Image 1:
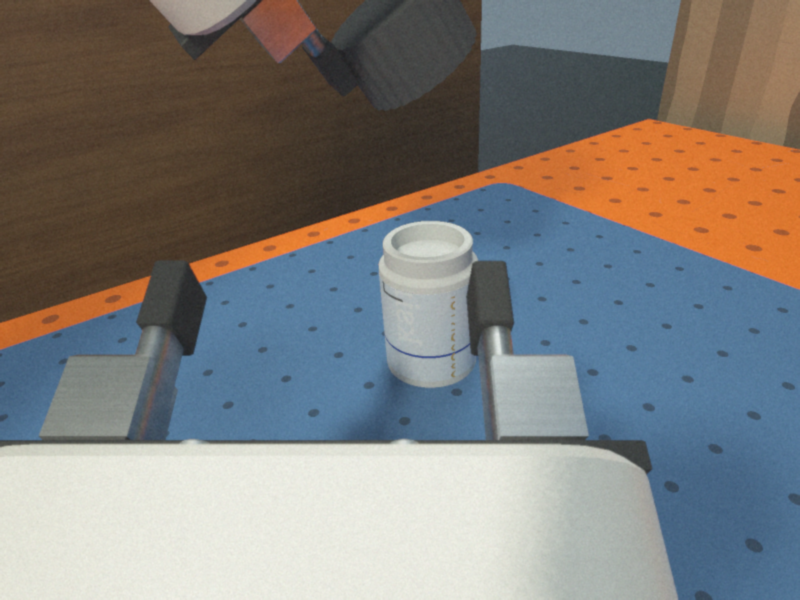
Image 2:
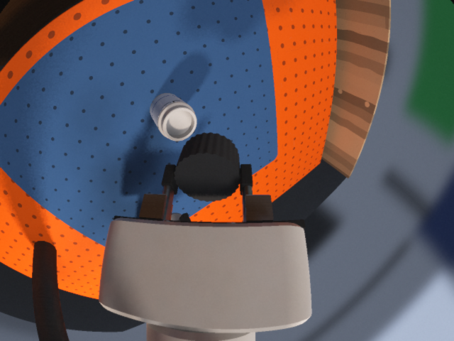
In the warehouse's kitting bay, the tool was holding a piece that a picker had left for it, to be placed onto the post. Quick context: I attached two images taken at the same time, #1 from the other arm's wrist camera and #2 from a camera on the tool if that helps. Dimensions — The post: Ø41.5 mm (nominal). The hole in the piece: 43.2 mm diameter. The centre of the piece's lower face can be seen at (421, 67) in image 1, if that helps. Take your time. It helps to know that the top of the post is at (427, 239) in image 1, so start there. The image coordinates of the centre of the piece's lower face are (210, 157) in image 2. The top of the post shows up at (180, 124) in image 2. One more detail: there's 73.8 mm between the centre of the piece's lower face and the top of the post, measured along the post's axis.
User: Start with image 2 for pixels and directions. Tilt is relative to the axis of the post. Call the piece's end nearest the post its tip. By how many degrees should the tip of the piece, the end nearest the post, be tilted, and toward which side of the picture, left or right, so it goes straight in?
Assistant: 33° to the left
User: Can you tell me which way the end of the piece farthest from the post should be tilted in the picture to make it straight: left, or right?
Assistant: Right
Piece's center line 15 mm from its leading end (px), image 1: (400, 33)
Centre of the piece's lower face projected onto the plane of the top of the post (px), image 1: (427, 240)
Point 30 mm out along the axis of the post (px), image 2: (190, 135)
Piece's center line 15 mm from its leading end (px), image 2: (208, 169)
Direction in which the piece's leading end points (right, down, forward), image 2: [0.00, -0.68, 0.73]
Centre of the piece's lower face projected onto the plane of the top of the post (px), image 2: (180, 125)
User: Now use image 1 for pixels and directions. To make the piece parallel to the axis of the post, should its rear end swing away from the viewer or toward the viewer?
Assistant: Away
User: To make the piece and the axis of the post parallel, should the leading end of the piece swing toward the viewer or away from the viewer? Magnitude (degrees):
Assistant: 13° toward
